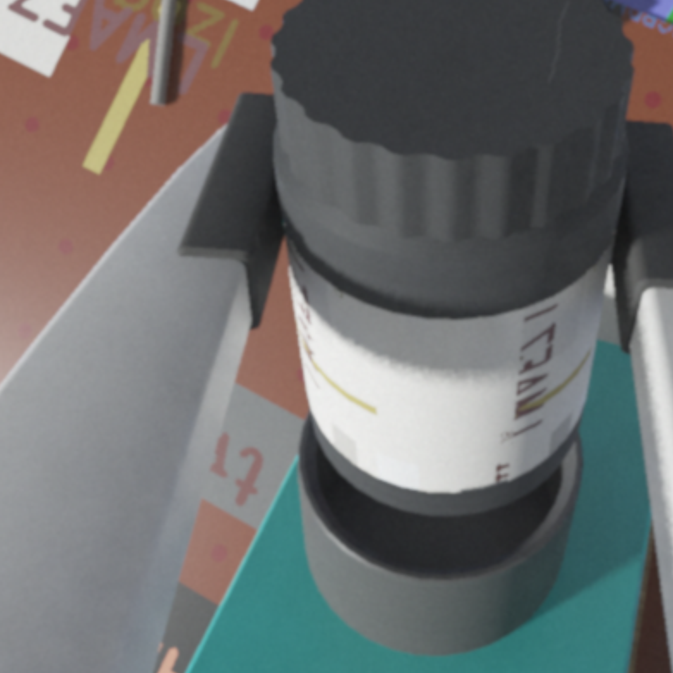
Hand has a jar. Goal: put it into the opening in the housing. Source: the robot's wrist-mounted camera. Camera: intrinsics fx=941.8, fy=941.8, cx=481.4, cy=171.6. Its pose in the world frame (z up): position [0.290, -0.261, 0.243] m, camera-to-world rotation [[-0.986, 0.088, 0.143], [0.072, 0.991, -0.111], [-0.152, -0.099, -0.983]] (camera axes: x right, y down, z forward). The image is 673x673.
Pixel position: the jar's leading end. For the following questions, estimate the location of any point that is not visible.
[447, 396]
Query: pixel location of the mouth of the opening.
[441, 444]
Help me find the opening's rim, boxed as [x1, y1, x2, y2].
[315, 347, 565, 562]
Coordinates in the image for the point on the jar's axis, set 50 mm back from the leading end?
[451, 175]
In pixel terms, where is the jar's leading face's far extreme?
[453, 302]
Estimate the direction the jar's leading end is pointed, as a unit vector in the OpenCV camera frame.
[-0.03, 0.75, 0.66]
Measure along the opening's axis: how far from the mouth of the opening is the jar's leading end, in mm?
21.1 mm
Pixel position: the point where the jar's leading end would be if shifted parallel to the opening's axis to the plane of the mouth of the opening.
[442, 467]
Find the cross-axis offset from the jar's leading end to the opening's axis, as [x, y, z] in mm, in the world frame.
[0.6, -3.6, -3.4]
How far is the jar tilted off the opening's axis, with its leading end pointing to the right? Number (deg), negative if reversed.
+2
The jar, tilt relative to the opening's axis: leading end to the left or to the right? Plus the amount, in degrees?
right, 2°
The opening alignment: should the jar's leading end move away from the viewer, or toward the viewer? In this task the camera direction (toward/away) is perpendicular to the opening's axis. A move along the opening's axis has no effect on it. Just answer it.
away
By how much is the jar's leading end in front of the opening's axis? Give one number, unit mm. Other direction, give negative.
+5.0
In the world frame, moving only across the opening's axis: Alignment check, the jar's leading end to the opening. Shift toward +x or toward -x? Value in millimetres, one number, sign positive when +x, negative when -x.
+0.6
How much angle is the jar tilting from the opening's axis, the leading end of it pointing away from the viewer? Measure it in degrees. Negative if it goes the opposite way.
+2
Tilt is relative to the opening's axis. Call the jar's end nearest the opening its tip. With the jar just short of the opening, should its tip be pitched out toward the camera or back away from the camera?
Out toward the camera
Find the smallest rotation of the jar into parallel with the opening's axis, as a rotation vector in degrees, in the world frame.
[2, -1, -1]
